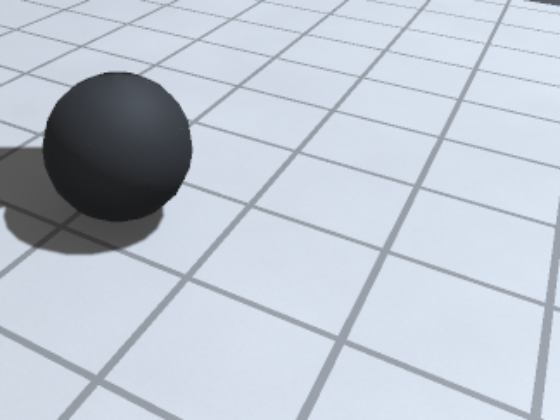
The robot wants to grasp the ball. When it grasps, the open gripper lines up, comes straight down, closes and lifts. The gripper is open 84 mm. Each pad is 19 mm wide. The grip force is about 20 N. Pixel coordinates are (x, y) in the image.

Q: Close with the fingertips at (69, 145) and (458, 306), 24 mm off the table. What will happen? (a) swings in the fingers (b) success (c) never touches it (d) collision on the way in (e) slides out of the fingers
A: d
